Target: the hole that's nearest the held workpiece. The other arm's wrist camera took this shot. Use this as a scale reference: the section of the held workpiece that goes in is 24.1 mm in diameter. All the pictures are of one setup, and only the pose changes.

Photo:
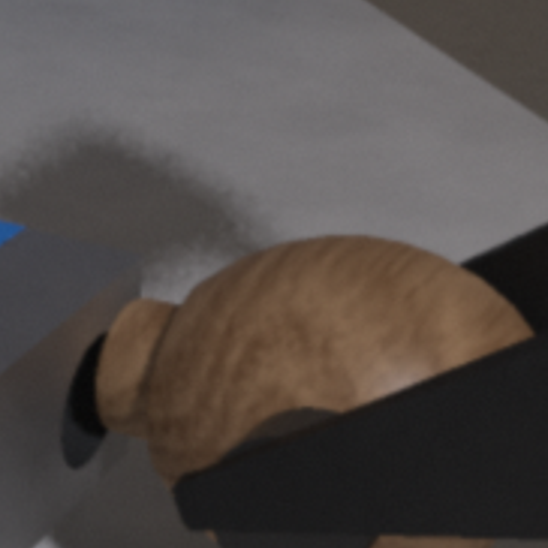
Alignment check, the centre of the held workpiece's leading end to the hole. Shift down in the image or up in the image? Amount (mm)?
Down, 7.7 mm

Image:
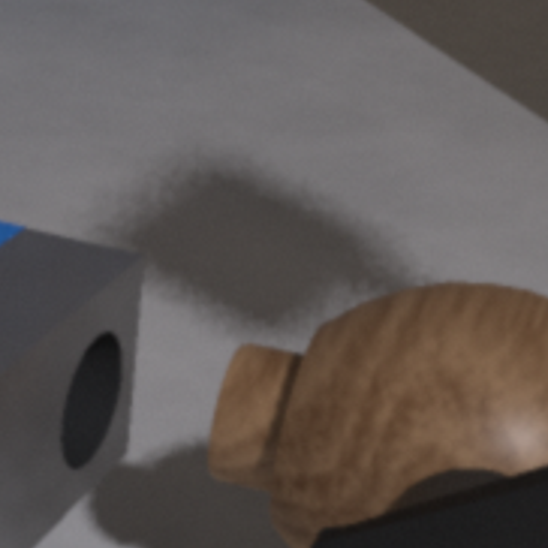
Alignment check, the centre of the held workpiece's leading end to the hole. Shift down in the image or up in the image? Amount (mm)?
Down, 4.4 mm

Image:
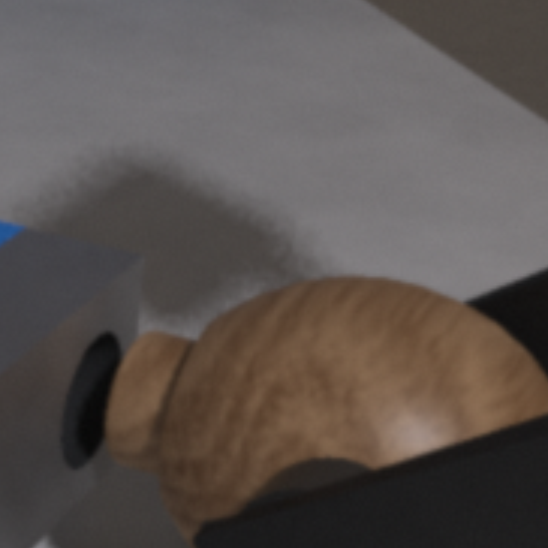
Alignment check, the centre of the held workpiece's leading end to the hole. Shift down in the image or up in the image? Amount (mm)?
Down, 2.6 mm

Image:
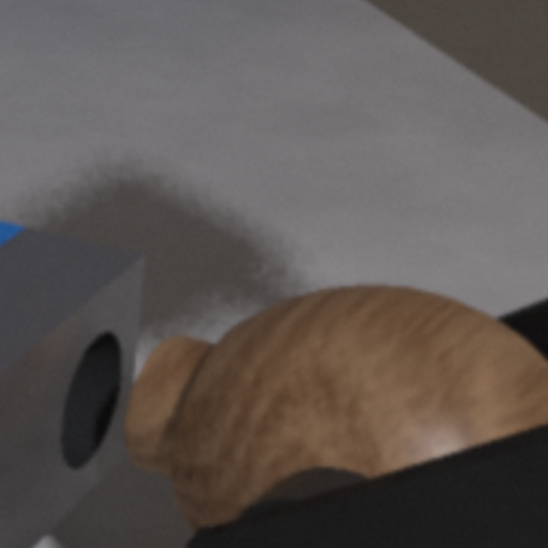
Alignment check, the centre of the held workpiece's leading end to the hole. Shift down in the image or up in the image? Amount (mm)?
Down, 3.0 mm

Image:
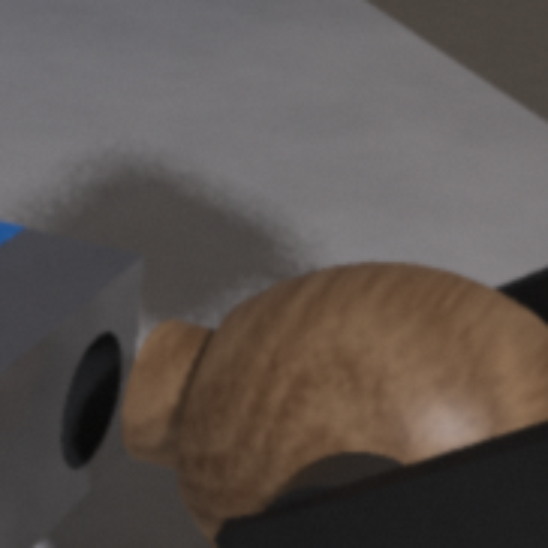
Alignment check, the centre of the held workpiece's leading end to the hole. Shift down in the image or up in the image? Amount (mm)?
Down, 4.6 mm

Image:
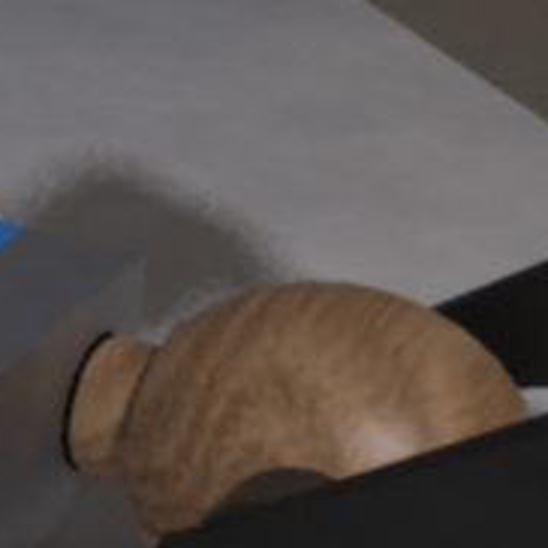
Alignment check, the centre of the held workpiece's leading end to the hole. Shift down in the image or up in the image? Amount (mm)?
0.0 mm

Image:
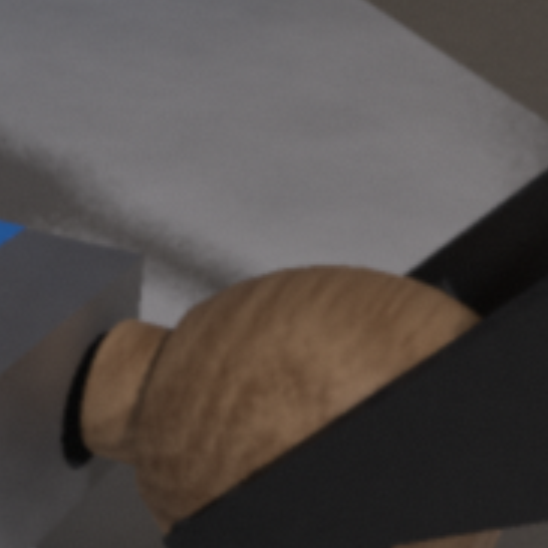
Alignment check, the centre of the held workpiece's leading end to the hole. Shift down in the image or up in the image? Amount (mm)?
Down, 3.3 mm

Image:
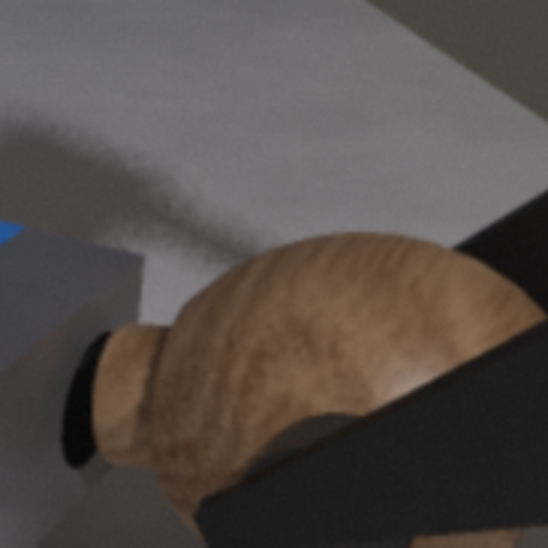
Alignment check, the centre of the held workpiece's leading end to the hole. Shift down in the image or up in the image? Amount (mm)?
Down, 2.4 mm
